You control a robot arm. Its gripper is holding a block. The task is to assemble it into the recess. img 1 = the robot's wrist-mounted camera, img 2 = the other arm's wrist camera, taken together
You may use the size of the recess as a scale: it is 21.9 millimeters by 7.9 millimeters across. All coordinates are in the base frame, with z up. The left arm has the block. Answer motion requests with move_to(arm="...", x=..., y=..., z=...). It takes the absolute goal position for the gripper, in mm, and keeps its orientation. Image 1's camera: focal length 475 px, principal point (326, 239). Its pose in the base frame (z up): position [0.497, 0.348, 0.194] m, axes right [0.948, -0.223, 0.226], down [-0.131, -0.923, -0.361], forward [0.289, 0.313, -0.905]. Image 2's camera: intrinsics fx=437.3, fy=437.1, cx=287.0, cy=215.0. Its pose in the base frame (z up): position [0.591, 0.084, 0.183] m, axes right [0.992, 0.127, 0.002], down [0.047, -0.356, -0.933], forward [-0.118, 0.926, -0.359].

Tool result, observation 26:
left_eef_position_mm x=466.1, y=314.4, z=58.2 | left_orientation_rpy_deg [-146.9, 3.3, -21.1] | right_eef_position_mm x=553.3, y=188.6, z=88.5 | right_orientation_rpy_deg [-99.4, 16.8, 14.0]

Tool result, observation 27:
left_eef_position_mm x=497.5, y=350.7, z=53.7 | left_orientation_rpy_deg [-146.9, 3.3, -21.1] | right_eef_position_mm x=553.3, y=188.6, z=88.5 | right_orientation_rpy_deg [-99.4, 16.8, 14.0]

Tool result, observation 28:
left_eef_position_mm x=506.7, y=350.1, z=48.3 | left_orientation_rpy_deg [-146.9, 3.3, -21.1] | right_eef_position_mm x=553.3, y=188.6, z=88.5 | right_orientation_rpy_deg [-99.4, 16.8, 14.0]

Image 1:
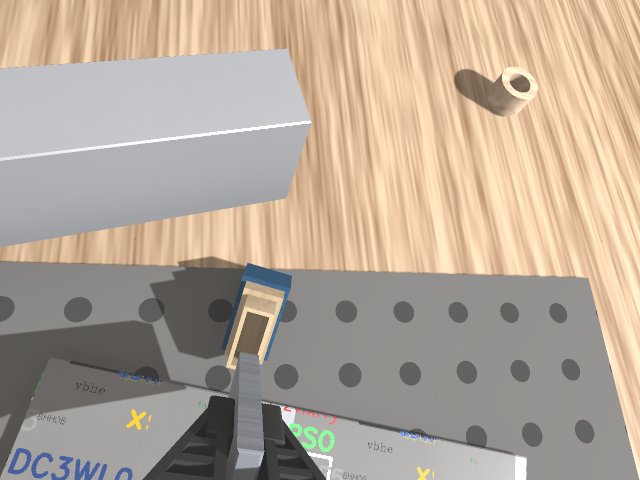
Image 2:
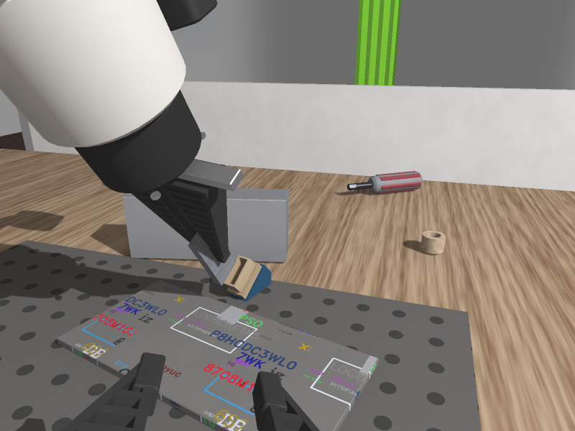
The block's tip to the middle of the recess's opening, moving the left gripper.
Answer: move_to(arm="left", x=511.8, y=362.9, z=44.0)
